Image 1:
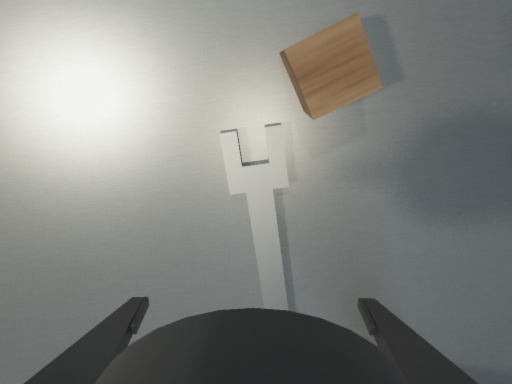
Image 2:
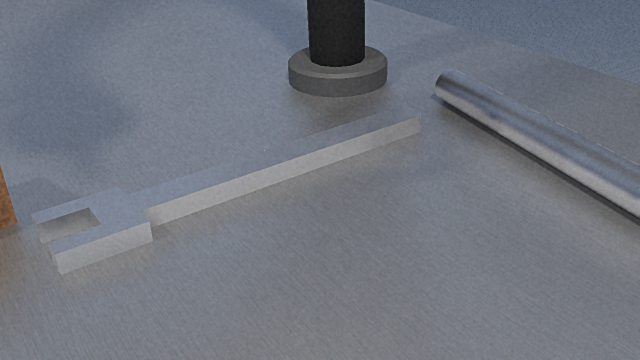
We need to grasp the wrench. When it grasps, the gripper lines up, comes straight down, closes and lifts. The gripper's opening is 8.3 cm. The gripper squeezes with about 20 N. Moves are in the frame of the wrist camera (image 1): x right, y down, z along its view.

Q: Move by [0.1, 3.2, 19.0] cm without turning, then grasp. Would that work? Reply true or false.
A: true

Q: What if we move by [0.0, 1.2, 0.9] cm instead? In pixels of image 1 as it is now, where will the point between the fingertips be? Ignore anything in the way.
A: [253, 321]

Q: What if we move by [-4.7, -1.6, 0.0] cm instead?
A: [135, 260]

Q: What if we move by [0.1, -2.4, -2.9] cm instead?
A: [257, 254]
